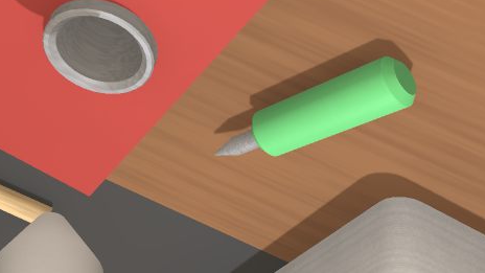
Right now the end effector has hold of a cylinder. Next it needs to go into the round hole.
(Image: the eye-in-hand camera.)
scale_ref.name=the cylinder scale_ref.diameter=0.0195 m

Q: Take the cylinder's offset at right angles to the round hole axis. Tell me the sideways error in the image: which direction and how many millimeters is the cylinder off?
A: Right, 4 mm

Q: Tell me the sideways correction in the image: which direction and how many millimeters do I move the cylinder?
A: Left, 4 mm

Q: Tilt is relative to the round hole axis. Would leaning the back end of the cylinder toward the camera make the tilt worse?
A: Yes

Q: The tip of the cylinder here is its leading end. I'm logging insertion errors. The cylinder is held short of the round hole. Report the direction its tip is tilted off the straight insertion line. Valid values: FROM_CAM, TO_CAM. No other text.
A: FROM_CAM

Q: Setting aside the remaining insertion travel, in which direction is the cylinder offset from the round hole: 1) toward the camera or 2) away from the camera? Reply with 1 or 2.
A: 2

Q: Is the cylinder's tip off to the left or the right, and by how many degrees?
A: The left, 12°
